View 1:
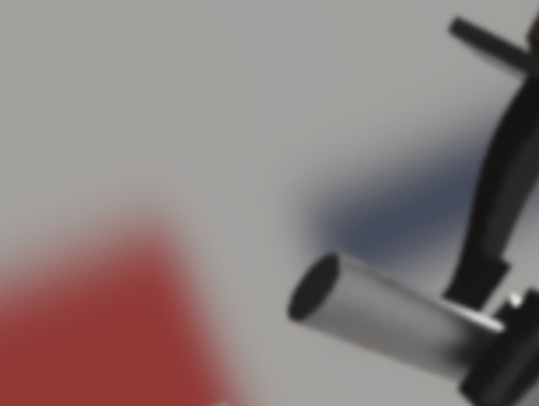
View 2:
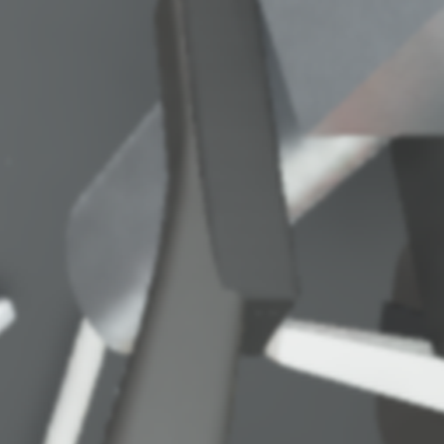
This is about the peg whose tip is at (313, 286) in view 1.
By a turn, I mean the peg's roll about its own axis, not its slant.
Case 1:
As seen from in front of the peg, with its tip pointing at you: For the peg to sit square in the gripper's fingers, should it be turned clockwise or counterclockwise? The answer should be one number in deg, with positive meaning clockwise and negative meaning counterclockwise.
-9
